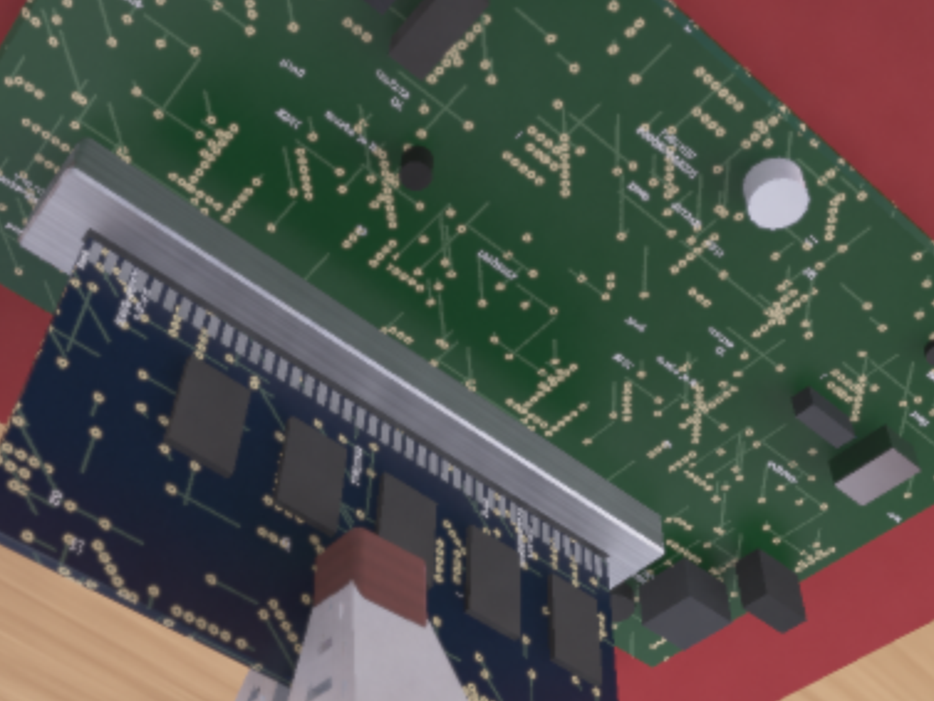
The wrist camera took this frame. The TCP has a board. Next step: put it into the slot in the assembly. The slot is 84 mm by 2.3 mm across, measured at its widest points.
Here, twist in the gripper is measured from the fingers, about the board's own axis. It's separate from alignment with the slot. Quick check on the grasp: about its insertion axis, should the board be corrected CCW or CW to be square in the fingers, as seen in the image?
CW
